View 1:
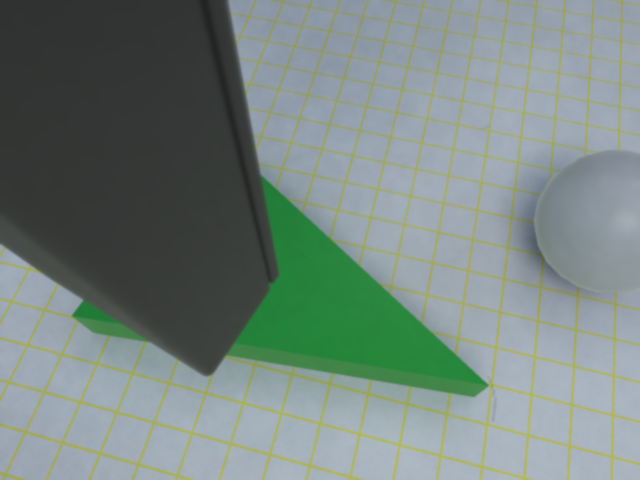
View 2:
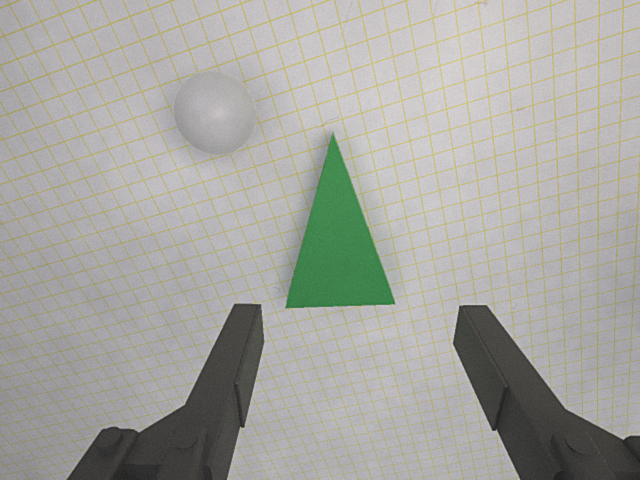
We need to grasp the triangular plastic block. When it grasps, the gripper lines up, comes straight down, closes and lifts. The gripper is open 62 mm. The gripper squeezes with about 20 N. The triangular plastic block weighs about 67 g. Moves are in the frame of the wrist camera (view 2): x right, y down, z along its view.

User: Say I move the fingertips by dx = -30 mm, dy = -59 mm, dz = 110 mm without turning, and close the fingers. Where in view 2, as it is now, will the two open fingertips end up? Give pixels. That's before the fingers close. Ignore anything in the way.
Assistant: [242, 189] and [342, 188]

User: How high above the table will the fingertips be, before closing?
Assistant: 9 mm

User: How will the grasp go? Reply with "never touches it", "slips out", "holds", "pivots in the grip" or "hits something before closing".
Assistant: hits something before closing
